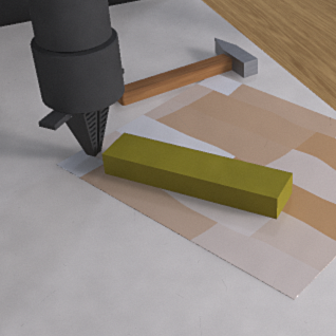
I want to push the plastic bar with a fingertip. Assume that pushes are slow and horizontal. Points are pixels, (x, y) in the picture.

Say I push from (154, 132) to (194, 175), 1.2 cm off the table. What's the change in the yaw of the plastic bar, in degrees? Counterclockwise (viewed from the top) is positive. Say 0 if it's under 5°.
12
